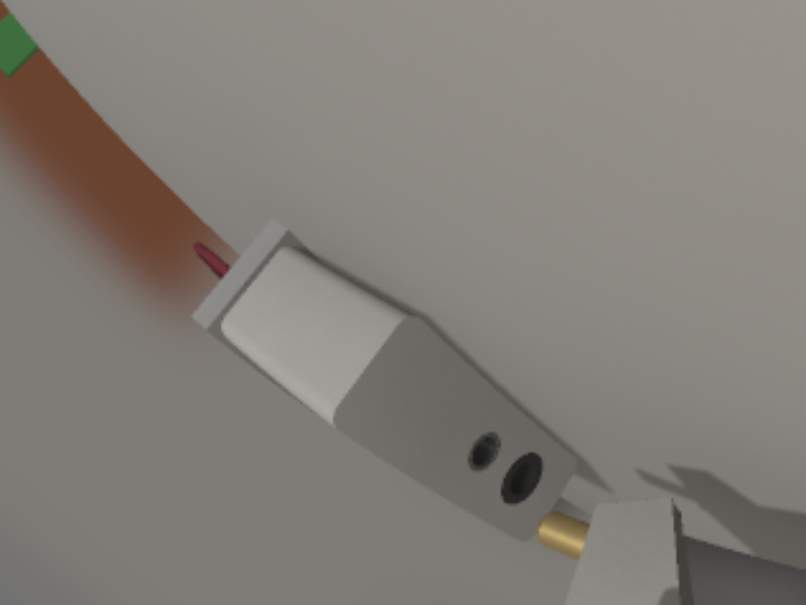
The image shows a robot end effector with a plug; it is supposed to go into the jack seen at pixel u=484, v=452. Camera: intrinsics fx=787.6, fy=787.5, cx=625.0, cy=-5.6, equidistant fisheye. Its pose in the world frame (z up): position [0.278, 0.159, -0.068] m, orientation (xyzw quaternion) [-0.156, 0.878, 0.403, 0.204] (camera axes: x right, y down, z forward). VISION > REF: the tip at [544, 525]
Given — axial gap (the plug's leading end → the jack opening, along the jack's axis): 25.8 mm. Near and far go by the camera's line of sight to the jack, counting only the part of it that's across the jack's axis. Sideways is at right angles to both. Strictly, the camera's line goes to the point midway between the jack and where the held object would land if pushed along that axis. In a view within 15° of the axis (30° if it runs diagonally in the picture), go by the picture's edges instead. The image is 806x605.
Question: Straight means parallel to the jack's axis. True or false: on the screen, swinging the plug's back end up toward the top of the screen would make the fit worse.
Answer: True

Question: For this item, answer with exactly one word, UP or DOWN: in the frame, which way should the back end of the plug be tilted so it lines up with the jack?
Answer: DOWN

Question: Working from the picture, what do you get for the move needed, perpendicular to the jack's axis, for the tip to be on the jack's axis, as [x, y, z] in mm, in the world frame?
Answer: [-7.3, 13.0, -6.2]

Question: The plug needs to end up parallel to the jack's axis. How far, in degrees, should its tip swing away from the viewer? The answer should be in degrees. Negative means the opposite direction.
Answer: 4

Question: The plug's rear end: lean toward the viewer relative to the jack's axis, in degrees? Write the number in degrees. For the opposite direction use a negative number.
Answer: -4

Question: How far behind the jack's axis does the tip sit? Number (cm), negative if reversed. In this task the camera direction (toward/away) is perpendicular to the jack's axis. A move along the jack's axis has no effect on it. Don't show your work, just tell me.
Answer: -1.5

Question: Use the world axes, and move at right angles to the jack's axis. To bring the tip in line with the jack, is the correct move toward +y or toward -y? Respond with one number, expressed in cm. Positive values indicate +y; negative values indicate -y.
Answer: 1.3

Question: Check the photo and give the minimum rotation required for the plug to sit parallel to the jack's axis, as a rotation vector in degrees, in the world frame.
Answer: [-3, 5, 4]

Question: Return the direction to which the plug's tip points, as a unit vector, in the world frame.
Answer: [0.90, 0.43, 0.11]
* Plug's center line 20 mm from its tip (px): [675, 575]
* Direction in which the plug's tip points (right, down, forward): [-0.88, -0.05, 0.48]
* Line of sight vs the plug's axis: 65 degrees
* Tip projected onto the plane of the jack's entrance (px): [419, 450]
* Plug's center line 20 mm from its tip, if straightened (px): [665, 588]
